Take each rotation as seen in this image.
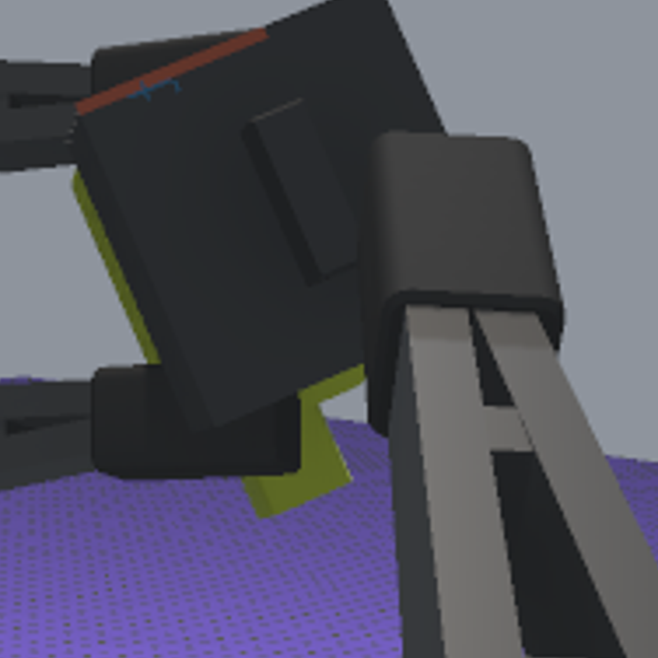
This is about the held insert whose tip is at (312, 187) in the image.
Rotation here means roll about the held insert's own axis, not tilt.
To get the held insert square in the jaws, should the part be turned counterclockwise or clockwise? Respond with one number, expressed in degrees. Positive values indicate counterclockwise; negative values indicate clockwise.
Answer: -24
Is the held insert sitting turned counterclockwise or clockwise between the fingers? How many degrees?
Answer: counterclockwise, 24°
